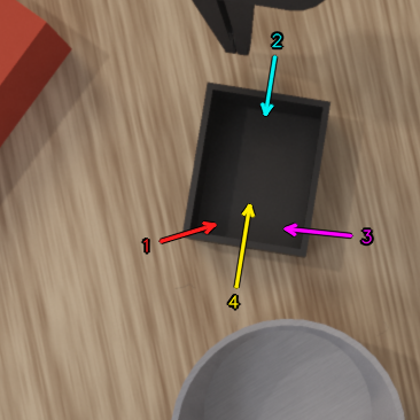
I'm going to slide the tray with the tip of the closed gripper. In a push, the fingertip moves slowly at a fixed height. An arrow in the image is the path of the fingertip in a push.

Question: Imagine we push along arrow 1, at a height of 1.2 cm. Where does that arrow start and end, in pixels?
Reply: From [161, 241] to [214, 225]

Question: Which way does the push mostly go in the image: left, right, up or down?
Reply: right

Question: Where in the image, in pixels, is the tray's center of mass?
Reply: [257, 174]

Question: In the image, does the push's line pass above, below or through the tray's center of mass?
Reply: Below it

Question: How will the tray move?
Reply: It slides, and turns counterclockwise by about 20° (seen from above).
